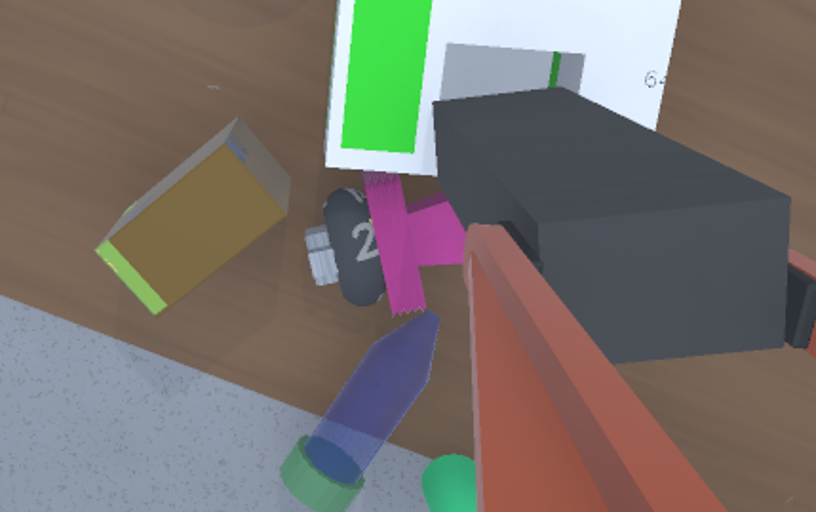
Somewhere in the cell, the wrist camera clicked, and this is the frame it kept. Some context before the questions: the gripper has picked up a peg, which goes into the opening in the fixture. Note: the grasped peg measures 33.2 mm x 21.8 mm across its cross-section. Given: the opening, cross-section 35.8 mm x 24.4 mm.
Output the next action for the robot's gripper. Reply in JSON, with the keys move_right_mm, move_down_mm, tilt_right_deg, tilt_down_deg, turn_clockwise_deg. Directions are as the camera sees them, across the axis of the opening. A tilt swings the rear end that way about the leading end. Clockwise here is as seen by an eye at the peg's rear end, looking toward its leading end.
{"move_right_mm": 2.5, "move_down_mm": -9.9, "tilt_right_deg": 0, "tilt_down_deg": 0, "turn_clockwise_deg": 11}

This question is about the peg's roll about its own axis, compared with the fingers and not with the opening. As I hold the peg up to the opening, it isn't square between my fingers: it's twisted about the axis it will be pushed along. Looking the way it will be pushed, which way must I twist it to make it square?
Clockwise

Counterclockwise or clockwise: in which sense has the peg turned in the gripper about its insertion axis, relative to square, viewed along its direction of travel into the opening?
Counterclockwise

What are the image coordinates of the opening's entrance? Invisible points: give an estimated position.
[509, 96]

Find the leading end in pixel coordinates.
[498, 135]

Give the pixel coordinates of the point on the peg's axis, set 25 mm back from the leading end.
[519, 154]

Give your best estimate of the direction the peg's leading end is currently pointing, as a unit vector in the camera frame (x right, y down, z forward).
[0.03, -0.30, 0.95]

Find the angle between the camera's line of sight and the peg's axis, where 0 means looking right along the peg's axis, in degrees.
15

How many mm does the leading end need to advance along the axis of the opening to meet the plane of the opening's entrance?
Can't tell exactly from nearly end-on: probably 0 to 9 mm. A look from the side would help.

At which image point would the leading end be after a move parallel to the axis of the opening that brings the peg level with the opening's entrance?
[496, 133]

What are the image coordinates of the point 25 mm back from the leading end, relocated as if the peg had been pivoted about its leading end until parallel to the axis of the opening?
[519, 154]

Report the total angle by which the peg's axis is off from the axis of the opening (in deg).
0

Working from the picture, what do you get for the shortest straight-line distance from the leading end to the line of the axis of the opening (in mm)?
10.2
